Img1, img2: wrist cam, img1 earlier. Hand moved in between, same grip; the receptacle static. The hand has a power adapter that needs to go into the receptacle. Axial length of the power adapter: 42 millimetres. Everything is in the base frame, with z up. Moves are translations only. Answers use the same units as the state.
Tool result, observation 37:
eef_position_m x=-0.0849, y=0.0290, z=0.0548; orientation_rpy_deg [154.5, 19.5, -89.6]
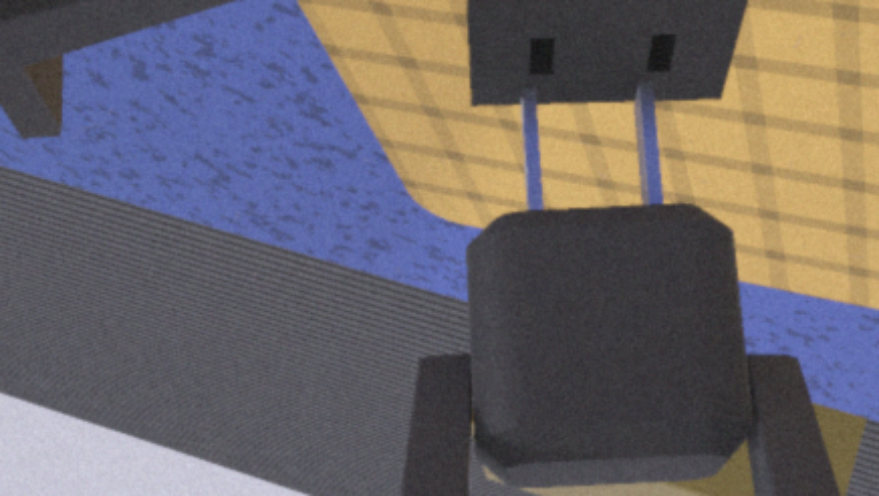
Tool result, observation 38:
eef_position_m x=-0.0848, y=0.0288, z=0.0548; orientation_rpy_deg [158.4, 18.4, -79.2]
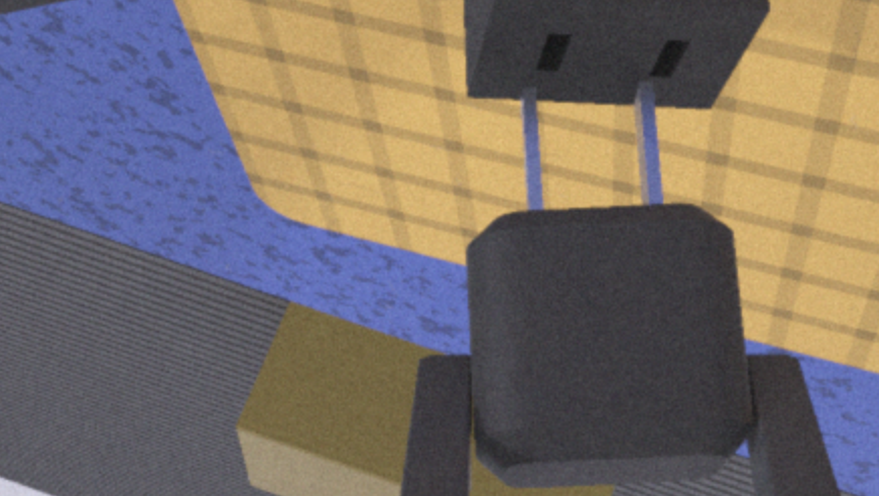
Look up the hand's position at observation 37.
x=-0.0849, y=0.0290, z=0.0548
